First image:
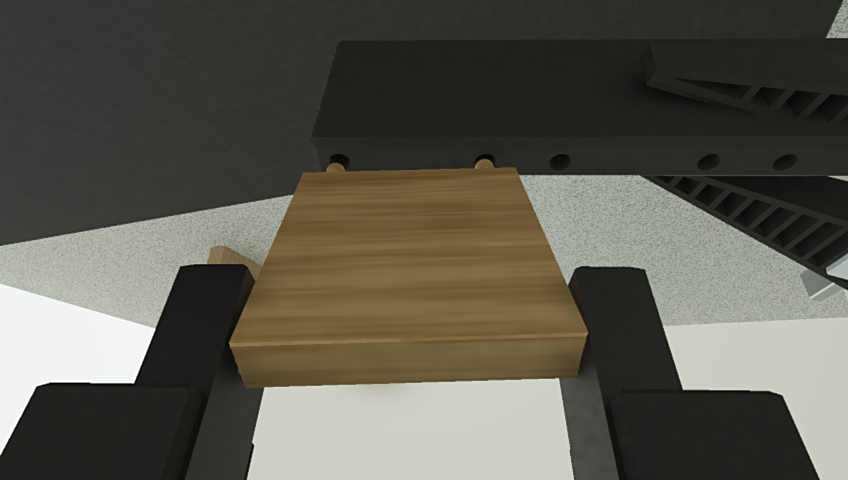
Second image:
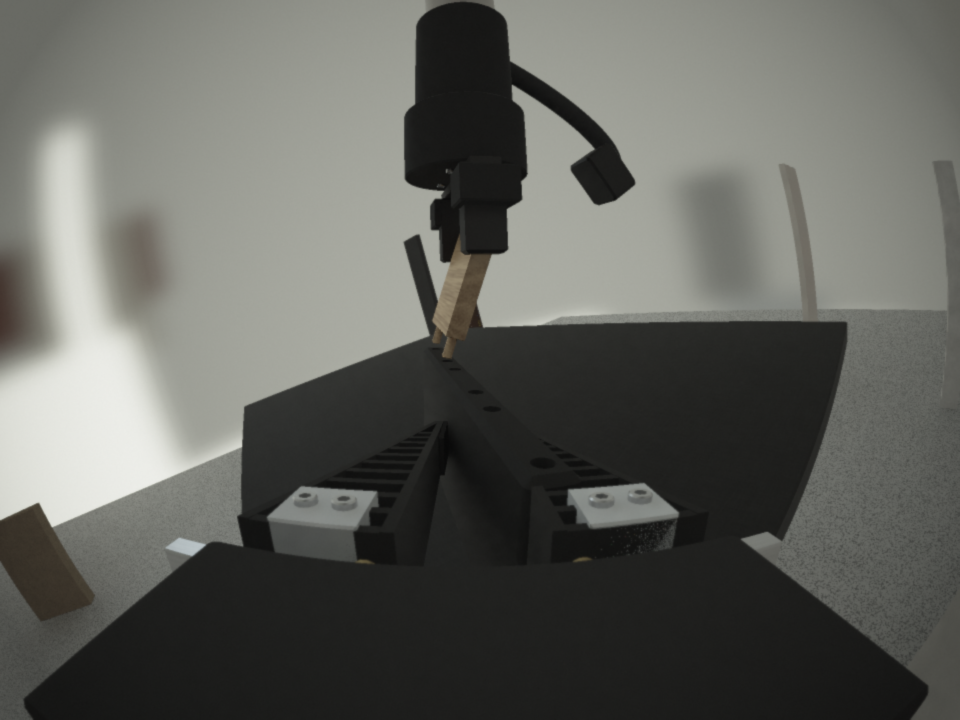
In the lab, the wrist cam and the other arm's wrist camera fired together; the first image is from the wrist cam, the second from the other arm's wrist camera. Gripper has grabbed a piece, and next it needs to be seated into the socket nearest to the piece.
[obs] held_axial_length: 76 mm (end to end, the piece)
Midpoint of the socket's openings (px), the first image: [412, 162]
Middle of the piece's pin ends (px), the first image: [410, 168]
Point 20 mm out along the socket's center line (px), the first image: [409, 209]
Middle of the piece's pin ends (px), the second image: [440, 349]
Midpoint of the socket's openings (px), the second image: [440, 354]
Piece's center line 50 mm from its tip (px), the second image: [465, 270]
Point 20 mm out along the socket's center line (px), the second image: [441, 321]
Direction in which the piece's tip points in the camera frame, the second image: [-0.30, 0.94, 0.15]
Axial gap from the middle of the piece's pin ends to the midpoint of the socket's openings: 3 mm
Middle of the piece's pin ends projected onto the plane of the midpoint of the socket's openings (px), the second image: [440, 354]
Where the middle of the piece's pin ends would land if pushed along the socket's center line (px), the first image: [410, 162]

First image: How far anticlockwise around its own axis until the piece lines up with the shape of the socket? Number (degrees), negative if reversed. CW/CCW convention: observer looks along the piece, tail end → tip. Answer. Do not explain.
0

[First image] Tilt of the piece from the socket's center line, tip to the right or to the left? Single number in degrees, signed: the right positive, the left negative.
-1

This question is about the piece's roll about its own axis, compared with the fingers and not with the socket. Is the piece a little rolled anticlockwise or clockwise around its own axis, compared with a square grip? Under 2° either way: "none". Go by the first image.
none

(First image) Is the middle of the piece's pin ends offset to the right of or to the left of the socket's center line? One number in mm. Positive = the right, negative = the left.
-1

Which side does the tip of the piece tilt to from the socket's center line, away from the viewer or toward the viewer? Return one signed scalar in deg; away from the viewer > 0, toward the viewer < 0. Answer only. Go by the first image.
+16

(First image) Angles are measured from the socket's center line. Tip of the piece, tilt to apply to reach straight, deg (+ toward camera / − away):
16°

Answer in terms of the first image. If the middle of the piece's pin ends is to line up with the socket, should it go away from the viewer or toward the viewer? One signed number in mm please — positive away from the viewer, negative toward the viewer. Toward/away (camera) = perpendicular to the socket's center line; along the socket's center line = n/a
0

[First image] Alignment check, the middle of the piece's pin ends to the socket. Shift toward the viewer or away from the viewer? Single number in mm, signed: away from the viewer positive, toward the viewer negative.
0

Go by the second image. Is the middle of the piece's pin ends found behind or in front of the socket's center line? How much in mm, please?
Behind, 1 mm
